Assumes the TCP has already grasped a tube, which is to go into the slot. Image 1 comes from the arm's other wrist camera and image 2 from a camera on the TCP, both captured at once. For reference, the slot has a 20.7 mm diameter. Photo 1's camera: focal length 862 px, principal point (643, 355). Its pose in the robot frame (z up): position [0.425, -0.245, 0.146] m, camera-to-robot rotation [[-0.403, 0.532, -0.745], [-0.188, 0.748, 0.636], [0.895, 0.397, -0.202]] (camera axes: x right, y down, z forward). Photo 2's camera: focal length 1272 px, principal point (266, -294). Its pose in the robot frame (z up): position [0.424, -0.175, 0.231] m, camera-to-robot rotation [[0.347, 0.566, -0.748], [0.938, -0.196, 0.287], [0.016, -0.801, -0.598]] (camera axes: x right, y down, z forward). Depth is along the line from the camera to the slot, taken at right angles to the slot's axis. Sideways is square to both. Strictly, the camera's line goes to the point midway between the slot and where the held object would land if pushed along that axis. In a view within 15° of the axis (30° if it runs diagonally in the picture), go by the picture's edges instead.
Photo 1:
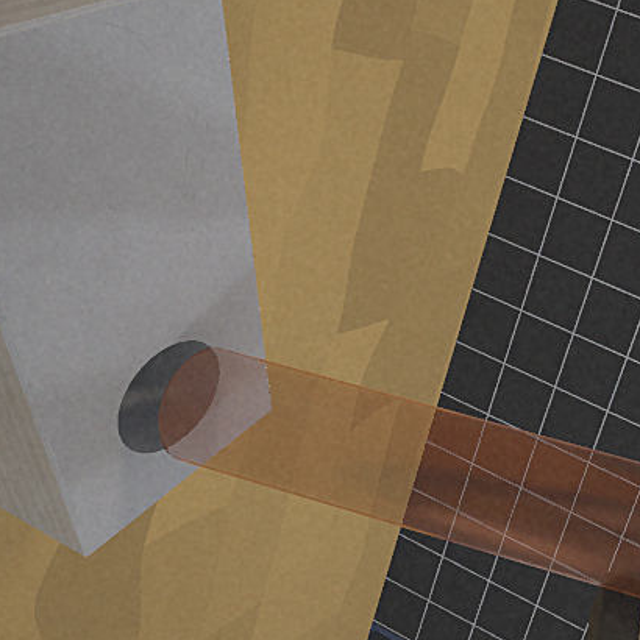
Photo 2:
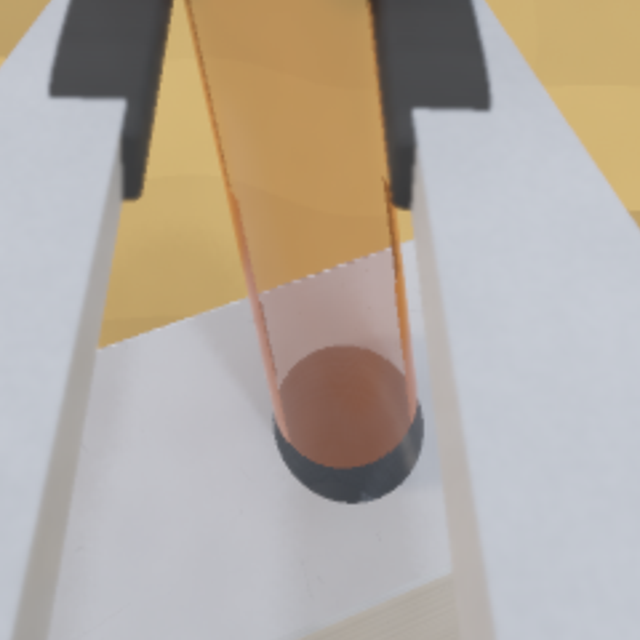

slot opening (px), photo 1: (171, 397)
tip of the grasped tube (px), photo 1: (197, 402)
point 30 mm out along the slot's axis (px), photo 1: (318, 473)
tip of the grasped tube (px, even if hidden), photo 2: (345, 397)
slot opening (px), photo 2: (348, 420)
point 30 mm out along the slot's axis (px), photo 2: (361, 306)
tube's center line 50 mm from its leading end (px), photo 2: (303, 149)
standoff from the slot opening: 4 mm
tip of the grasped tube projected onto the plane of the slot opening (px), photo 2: (343, 412)
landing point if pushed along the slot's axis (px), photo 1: (177, 392)
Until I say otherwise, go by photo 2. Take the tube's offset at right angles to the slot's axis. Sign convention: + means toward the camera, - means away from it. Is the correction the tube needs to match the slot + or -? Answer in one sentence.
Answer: The correction is +.
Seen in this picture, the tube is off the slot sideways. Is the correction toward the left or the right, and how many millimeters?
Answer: Toward the right, 1 mm
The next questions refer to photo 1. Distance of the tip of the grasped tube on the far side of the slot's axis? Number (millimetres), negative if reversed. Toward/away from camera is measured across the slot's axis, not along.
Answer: 1
